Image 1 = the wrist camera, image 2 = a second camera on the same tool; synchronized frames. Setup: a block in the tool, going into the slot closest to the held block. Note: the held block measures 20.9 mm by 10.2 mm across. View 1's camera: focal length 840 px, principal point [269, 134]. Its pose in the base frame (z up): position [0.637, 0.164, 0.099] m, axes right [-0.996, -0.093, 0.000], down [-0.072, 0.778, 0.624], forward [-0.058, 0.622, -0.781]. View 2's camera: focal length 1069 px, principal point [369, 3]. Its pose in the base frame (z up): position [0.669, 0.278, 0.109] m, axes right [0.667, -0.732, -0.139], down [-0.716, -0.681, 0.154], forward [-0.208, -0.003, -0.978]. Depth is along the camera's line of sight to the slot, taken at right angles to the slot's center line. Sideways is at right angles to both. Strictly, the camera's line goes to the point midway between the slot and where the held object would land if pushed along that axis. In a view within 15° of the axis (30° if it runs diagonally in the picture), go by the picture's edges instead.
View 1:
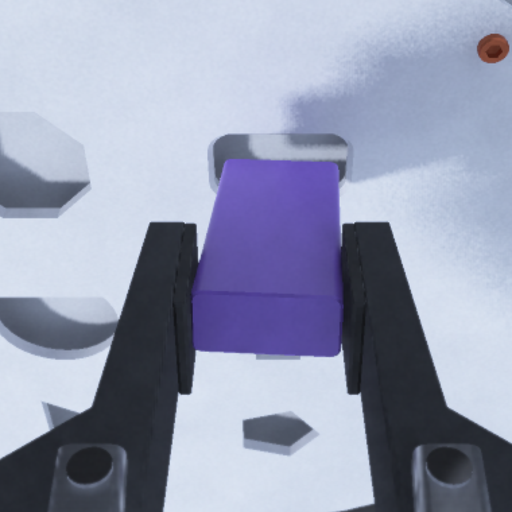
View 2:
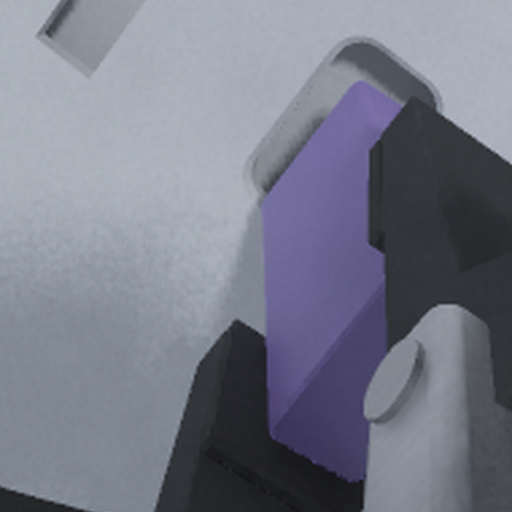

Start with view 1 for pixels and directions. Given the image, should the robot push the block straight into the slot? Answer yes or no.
No. Tilt the block's tail end 3° right and 15° farther from the camera, pivoting on its tip. Then push it straight in.
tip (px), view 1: [280, 184]
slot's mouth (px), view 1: [280, 167]
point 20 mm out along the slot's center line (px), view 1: [281, 243]
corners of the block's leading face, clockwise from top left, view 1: [224, 157], [338, 161], [336, 211], [224, 207]
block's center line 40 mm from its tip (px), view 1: [267, 311]
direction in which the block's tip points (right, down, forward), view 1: [0.06, -0.39, 0.92]
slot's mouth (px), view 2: [341, 144]
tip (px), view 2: [340, 163]
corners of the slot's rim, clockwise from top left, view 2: [354, 31], [448, 104], [328, 252], [238, 182]
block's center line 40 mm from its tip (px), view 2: [379, 350]
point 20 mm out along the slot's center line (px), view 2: [311, 195]
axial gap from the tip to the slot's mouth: 6.1 mm
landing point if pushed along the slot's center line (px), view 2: [348, 149]
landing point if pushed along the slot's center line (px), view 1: [280, 163]
